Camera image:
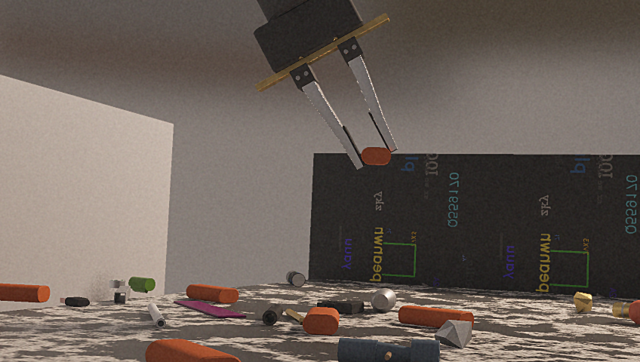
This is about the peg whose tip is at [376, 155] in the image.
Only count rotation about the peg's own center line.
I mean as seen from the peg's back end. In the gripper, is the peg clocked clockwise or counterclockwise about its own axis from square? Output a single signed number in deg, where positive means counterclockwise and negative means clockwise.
30

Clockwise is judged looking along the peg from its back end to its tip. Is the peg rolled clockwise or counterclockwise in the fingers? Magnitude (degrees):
30° counterclockwise
